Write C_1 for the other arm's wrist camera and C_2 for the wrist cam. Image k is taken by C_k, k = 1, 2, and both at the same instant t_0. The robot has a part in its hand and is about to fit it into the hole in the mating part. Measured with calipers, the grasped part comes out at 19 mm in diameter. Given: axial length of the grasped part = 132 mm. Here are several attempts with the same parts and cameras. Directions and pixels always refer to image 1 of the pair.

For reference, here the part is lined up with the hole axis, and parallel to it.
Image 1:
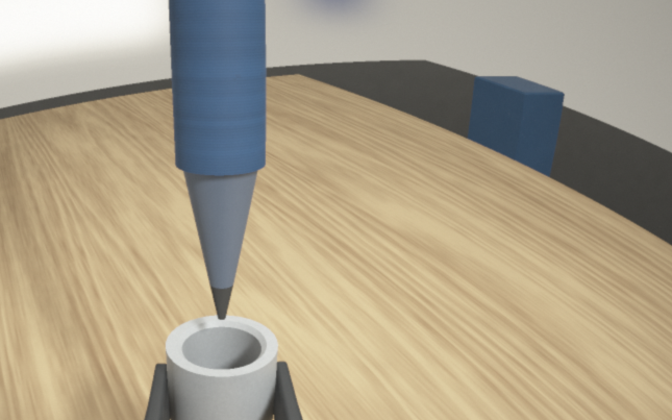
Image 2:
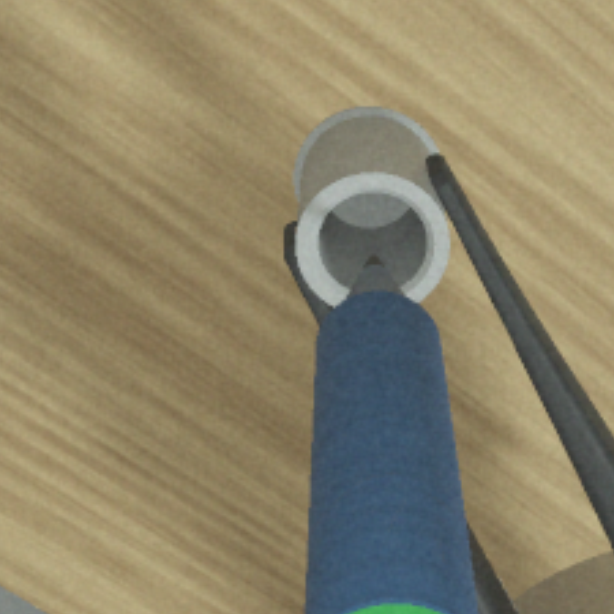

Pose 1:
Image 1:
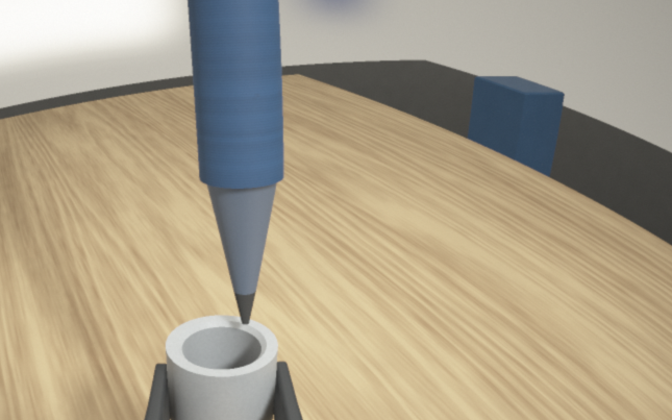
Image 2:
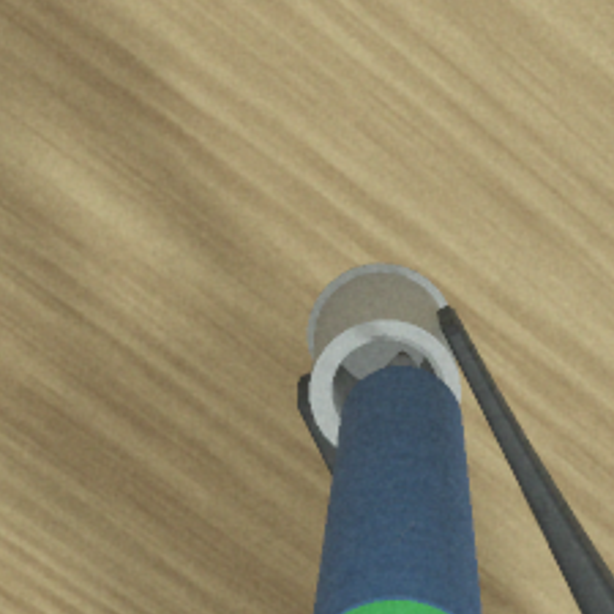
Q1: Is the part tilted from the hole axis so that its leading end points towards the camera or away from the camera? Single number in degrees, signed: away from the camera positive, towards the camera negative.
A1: -1

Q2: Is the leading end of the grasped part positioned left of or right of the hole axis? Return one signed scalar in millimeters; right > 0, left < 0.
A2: 5.8
